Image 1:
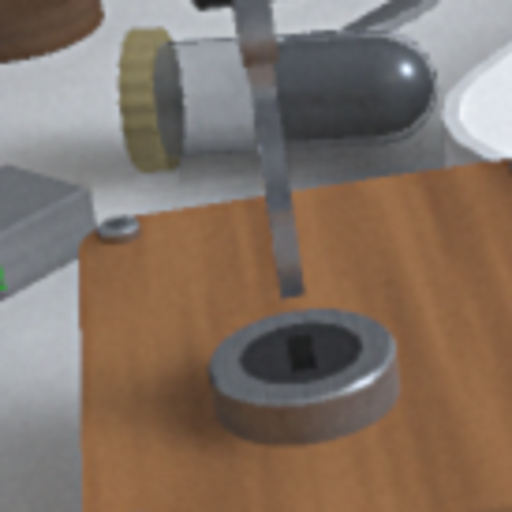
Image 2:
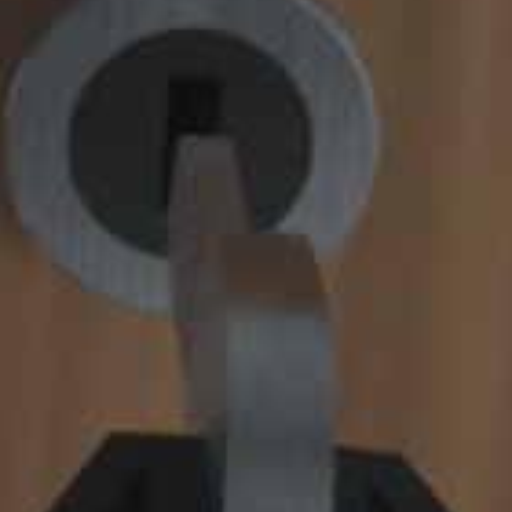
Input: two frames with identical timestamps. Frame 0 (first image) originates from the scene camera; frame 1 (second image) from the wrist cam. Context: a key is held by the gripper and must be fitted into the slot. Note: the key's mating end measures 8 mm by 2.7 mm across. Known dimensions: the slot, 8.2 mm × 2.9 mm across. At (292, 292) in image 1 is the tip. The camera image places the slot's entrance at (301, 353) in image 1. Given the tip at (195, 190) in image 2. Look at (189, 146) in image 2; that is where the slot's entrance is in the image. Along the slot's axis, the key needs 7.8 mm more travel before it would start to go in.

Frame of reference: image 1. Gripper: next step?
It's lined up and straight, so push it straight in.
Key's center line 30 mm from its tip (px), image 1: (255, 40)
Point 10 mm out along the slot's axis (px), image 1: (289, 274)
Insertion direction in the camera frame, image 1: [0.08, 0.88, 0.46]
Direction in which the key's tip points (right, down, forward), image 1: [0.08, 0.89, 0.45]
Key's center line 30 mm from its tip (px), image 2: (229, 420)
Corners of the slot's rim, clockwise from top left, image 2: (170, 75), (222, 78), (208, 215), (158, 212)
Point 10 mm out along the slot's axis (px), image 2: (197, 205)
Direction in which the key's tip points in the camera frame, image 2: [0.04, -0.29, 0.96]
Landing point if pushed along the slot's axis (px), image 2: (189, 144)
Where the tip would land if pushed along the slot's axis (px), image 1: (301, 352)
